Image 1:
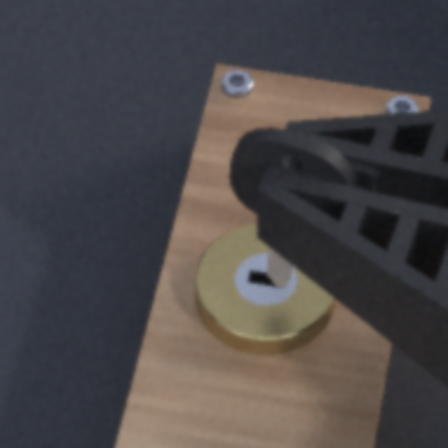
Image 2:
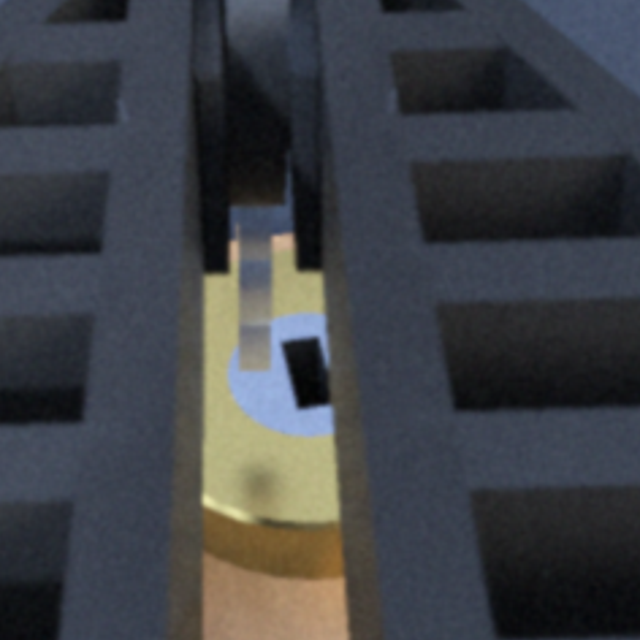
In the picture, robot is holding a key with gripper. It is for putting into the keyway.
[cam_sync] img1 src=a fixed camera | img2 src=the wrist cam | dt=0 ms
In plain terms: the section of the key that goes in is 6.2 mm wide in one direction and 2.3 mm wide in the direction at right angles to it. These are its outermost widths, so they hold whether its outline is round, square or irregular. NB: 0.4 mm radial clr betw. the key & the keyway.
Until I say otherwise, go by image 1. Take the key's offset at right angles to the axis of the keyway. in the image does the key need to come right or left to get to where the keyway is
left
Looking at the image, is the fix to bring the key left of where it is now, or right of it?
The fix is to bring it left.
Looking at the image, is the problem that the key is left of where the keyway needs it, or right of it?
It's right of it.
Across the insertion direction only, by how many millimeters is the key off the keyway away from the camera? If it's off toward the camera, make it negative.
-5.1 mm
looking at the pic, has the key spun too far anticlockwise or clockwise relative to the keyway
clockwise
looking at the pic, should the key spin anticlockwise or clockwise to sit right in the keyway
anticlockwise
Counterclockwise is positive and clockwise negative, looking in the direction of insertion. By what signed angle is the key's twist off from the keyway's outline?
-9°
